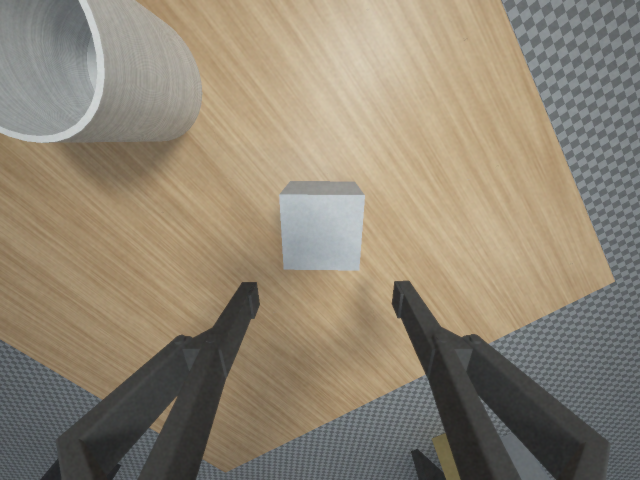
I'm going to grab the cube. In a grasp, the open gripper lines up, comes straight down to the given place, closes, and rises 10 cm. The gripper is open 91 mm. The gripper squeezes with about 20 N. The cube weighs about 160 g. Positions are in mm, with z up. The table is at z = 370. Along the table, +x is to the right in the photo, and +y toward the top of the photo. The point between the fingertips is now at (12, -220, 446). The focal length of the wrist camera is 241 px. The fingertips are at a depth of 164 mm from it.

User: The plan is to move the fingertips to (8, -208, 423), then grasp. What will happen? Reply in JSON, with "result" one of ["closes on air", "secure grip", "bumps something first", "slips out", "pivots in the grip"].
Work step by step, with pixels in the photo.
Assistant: Open fingertips: (259, 261) and (381, 260)
Their height above the table: 53 mm
Way in: clear.
The fingers overlap it by 3 mm from their tips.
Width at the pads: 56 mm
Once gripped, the pads press on it head-on.
Weight: about 160 g
Center of mass: (321, 222), 22 mm horizontally from the middle of where it's gripped
The pads can hold that.
Answer: {"result": "secure grip"}
